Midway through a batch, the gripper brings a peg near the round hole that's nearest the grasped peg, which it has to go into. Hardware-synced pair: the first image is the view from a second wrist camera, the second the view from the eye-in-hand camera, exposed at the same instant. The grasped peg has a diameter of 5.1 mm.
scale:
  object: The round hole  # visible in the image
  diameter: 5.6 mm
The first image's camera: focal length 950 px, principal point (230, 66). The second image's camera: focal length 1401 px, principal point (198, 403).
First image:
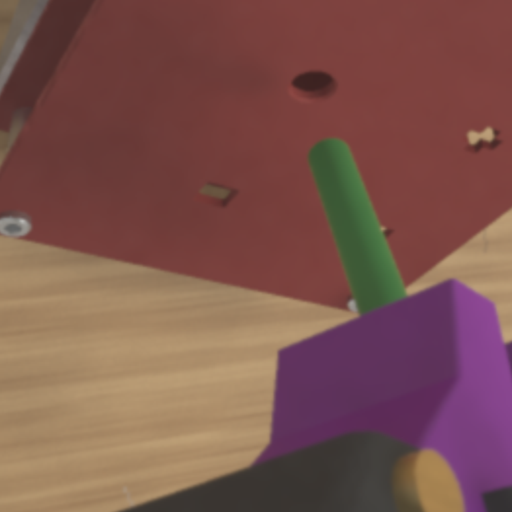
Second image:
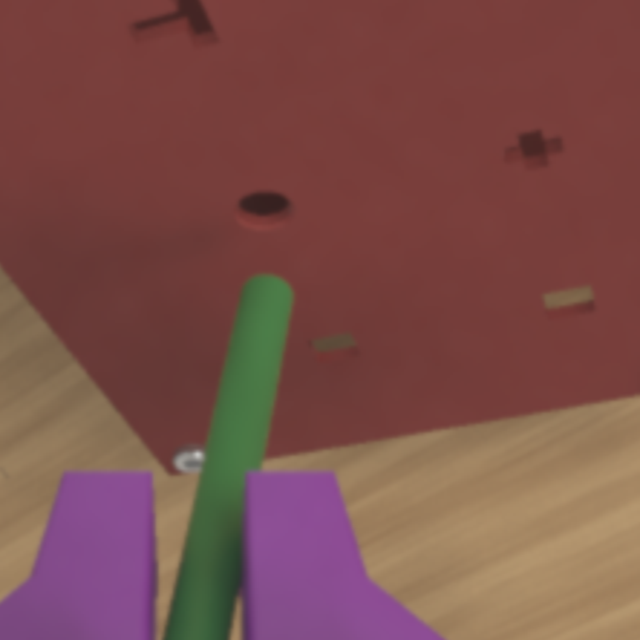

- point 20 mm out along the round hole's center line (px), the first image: (328, 222)
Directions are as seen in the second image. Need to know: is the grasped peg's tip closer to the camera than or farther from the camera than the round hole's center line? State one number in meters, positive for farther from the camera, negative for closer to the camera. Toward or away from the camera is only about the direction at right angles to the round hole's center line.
-0.0010
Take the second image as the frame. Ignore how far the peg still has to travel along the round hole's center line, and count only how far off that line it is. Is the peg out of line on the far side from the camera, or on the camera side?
On the camera side, 1.0 mm.
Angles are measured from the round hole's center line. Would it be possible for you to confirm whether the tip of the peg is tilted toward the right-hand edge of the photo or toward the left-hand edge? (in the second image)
It is tilted toward the right-hand edge.
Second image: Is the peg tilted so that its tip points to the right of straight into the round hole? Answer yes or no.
yes
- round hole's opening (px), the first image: (312, 87)
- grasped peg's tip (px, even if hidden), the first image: (327, 152)
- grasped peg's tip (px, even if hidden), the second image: (267, 291)
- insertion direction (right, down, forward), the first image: [-0.03, -0.75, 0.66]
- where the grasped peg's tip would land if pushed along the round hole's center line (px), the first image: (318, 83)
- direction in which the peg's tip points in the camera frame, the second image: [0.16, -0.67, 0.72]
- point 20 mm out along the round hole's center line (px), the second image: (269, 377)
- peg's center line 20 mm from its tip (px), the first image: (370, 268)
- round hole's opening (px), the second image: (264, 211)
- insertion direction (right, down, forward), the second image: [0.00, -0.86, 0.51]
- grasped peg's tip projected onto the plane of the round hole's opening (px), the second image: (265, 205)
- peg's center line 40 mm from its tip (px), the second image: (202, 609)
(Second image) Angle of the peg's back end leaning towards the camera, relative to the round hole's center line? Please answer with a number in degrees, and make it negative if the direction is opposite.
17
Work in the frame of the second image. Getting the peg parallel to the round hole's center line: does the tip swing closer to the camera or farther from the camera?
closer
